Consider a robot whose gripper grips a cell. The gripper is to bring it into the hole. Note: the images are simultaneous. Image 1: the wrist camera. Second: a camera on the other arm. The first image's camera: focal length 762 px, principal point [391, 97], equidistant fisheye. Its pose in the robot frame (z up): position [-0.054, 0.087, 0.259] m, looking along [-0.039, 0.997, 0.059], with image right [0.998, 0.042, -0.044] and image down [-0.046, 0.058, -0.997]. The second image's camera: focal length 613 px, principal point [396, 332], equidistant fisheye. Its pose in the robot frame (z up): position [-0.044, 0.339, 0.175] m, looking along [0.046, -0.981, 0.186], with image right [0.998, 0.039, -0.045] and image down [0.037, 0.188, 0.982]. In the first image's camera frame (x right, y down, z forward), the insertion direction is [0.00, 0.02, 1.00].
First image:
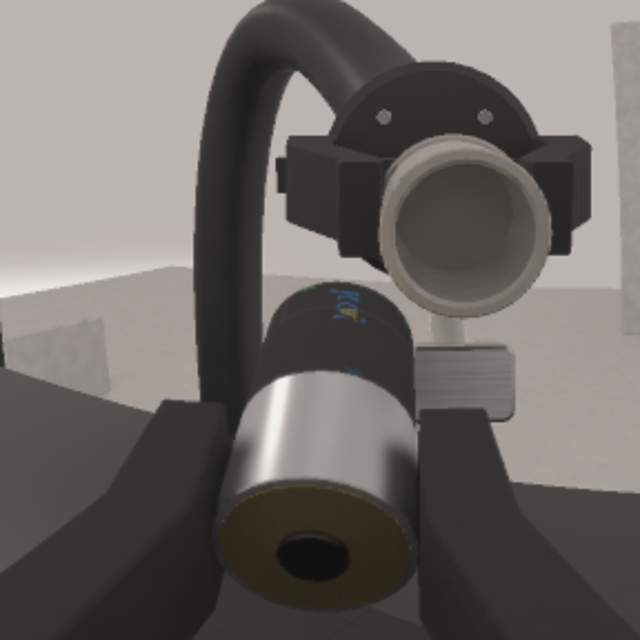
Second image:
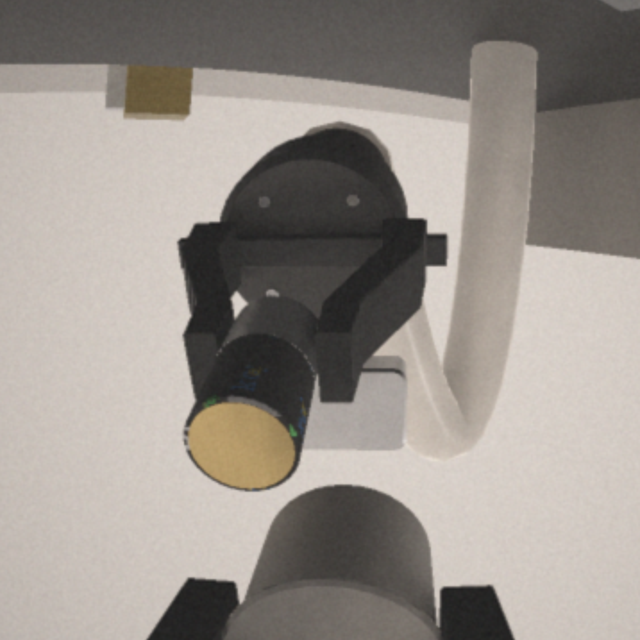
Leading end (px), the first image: [339, 344]
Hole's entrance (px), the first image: [466, 235]
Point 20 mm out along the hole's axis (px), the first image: [477, 254]
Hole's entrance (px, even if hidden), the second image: [347, 555]
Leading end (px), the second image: [240, 447]
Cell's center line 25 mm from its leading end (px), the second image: [261, 384]
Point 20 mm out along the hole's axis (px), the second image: [354, 507]
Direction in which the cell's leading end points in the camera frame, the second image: [0.00, 0.47, -0.88]
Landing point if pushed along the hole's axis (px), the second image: [225, 475]
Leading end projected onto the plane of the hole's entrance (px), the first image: [344, 324]
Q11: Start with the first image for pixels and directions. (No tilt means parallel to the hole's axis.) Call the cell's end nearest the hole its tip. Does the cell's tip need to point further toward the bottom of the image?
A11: Yes
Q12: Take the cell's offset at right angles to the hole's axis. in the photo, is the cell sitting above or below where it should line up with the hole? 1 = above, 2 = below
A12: 2
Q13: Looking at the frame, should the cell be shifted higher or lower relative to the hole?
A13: Higher
